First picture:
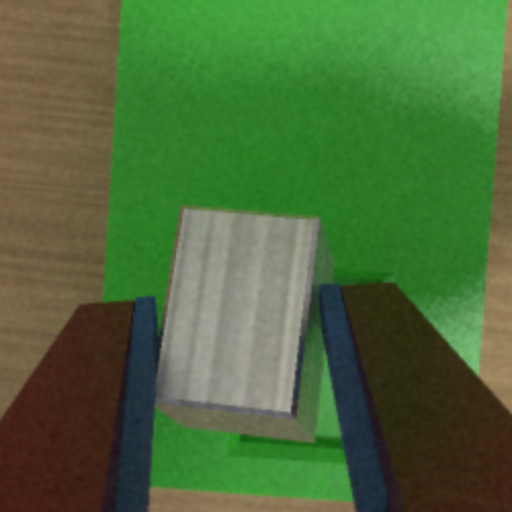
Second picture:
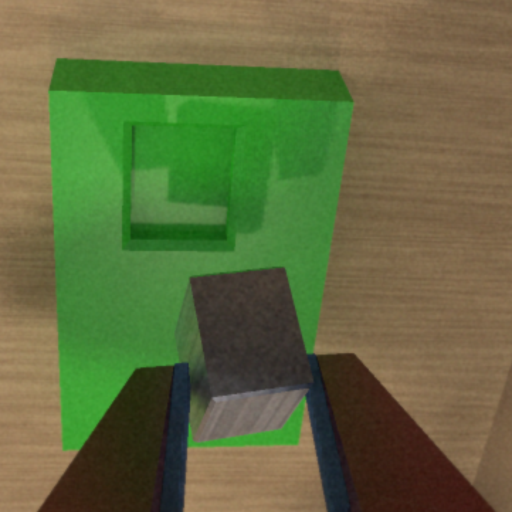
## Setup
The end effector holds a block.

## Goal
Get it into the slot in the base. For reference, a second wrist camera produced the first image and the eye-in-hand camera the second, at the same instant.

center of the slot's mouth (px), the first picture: (311, 364)
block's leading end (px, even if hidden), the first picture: (261, 343)
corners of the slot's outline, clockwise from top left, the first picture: (251, 273), (384, 283), (371, 455), (239, 445)
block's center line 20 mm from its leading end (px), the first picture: (235, 306)
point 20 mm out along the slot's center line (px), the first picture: (315, 416)
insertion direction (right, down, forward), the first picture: [0.01, -0.05, 1.00]
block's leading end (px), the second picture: (226, 298)
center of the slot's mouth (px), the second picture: (181, 190)
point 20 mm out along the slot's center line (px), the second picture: (185, 254)
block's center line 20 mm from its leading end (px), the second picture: (250, 415)
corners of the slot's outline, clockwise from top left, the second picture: (131, 129), (237, 132), (227, 245), (130, 244)
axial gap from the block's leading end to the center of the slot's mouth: 20.4 mm
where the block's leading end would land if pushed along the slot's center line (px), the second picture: (218, 229)
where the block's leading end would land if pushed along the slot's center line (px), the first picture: (264, 299)
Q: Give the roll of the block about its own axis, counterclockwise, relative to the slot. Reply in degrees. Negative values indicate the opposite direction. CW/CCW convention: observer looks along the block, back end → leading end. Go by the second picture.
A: -1.5
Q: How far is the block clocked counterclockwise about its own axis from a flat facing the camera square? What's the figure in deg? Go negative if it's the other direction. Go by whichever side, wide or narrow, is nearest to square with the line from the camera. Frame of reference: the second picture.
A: -14.1
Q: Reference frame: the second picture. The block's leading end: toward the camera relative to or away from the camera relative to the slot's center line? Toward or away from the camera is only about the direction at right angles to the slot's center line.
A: away
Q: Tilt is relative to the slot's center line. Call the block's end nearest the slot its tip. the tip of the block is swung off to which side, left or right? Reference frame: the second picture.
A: left
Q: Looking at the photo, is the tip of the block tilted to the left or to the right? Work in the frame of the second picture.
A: To the left.
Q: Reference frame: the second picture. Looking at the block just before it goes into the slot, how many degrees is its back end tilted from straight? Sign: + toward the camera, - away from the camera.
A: -28.0°
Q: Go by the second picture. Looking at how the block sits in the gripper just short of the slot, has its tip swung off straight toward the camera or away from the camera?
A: Its tip has swung 28.0° toward the camera.
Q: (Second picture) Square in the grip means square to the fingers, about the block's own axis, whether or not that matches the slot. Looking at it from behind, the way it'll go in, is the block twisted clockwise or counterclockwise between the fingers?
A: clockwise
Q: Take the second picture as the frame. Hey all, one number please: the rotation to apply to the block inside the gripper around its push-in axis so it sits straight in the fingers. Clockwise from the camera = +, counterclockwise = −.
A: -11.7°
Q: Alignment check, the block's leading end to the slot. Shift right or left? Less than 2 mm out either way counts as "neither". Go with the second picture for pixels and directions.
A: left
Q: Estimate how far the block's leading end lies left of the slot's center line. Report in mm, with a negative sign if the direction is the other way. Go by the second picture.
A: -5.9
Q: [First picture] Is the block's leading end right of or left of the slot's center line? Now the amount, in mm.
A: left, 6.3 mm
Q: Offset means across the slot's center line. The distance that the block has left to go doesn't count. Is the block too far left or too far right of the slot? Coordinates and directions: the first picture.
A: left
